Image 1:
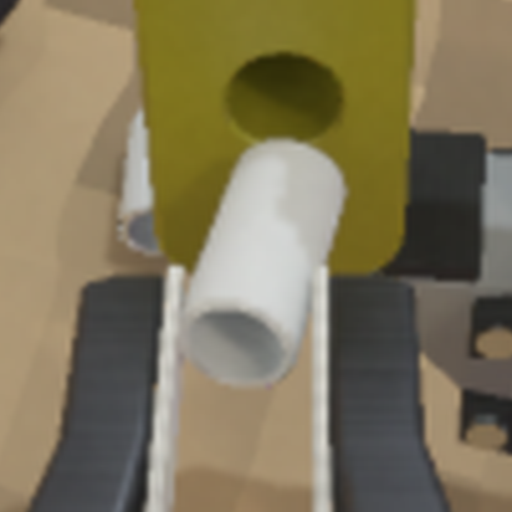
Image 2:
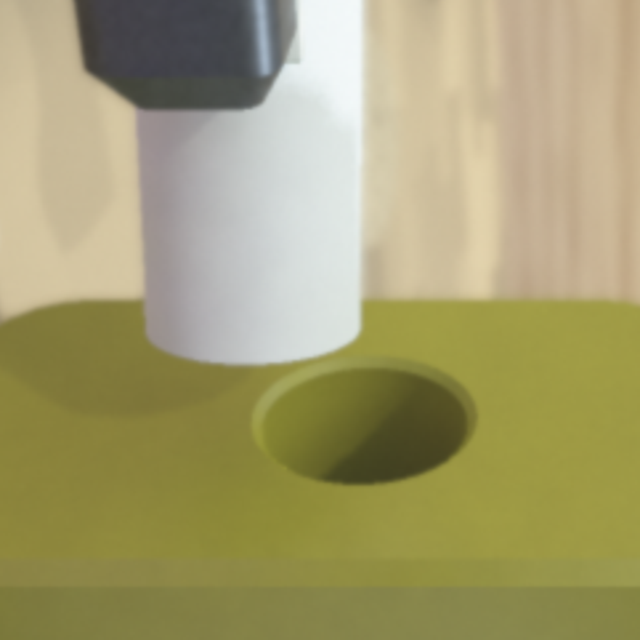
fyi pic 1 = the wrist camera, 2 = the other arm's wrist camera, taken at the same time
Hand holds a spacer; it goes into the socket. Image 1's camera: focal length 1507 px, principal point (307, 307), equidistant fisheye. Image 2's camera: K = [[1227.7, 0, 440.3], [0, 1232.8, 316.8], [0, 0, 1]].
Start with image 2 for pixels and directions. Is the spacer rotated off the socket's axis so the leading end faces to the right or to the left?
left
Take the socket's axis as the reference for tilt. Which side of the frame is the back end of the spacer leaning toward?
Right
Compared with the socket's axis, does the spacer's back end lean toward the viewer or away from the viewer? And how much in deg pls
11 degrees away
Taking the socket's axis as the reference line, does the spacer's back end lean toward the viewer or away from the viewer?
away
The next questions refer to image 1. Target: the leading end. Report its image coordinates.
(289, 185)
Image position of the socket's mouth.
(284, 103)
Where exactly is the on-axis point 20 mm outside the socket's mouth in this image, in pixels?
(281, 253)
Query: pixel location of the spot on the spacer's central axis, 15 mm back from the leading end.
(251, 296)
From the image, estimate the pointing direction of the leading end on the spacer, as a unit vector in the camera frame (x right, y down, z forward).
[0.20, -0.67, 0.71]
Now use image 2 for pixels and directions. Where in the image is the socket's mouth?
(364, 415)
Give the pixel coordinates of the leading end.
(254, 326)
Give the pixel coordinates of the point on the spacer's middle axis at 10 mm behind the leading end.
(249, 118)
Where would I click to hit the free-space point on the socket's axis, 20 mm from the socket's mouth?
(350, 26)
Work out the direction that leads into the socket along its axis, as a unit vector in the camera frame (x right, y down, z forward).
[0.00, 0.87, 0.50]
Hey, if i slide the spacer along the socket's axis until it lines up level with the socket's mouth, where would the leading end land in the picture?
(262, 420)
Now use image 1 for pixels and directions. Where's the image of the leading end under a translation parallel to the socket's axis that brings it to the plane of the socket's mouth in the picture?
(289, 147)
